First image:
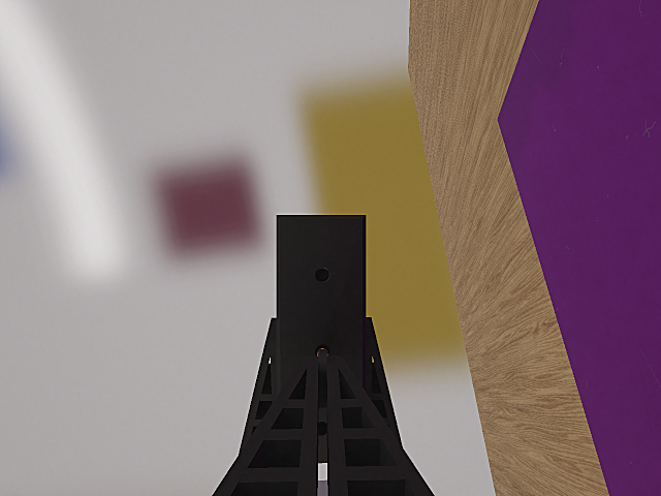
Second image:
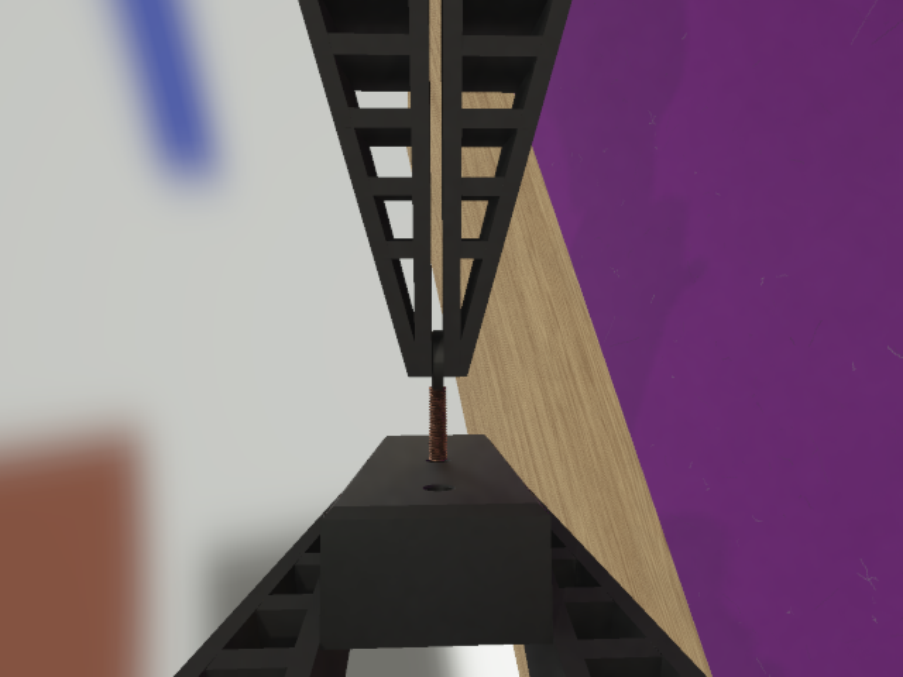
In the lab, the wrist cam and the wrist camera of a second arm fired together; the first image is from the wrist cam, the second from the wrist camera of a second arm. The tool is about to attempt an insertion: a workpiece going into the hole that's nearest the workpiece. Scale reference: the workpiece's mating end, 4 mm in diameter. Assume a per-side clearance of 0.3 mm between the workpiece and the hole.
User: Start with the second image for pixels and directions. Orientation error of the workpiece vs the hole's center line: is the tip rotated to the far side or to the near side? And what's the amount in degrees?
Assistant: 5° to the far side

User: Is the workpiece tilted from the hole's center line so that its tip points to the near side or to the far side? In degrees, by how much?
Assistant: 5° to the far side

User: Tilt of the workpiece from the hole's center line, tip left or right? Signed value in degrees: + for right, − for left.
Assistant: 0
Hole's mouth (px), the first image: (322, 351)
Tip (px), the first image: (322, 353)
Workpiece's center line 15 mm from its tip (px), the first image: (322, 369)
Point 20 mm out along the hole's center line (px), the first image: (322, 368)
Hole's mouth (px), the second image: (438, 460)
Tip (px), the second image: (438, 459)
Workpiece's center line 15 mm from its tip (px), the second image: (437, 390)
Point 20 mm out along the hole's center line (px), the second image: (437, 367)
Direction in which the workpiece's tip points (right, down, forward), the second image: [0.01, 1.00, 0.03]
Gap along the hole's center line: 0 mm
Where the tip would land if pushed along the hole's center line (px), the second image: (438, 460)
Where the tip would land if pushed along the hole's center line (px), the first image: (322, 352)

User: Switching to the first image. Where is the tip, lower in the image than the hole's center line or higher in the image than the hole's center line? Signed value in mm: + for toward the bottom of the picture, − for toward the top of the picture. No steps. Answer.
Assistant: 0
